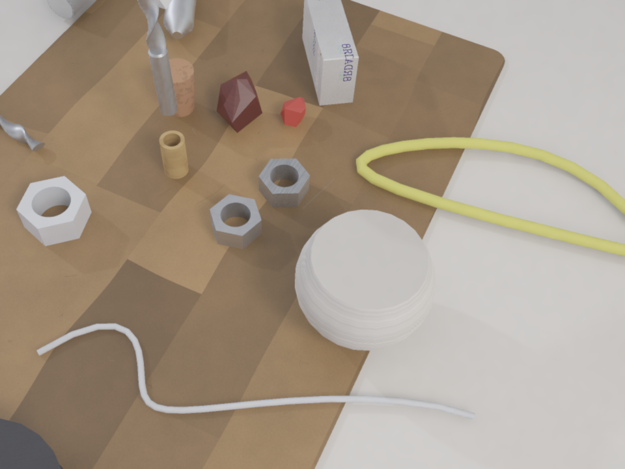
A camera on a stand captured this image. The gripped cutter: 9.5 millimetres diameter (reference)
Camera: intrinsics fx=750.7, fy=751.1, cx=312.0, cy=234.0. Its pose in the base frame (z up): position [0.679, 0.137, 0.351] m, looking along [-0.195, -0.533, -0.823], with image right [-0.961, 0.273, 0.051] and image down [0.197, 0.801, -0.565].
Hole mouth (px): [171, 139]
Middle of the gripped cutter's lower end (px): [169, 110]
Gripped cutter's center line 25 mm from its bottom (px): [162, 75]
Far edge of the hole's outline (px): [170, 133]
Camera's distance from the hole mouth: 43.7 cm
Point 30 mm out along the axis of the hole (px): [166, 102]
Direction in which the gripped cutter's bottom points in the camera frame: [-0.02, 0.59, 0.81]
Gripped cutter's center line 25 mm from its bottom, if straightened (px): [164, 76]
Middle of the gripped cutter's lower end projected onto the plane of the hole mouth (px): [173, 139]
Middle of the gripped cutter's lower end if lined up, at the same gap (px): [167, 111]
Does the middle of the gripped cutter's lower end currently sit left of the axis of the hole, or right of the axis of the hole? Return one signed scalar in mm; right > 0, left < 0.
1
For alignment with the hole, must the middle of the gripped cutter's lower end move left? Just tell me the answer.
Yes
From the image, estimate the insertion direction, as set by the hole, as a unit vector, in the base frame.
[0.00, 0.00, -1.00]
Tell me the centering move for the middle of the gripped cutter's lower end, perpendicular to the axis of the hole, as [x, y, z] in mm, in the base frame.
[0.9, 0.0, 0.0]
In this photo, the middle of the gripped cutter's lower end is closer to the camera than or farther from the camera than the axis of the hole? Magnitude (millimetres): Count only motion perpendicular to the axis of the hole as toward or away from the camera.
0 mm
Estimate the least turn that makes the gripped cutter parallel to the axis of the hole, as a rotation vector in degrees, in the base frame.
[-2, -2, 0]
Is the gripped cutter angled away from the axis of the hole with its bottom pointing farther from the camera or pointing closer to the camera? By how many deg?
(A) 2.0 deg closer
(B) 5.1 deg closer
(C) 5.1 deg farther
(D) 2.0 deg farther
A
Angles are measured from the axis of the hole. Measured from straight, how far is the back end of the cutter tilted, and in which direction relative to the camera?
2.0°, away from the camera
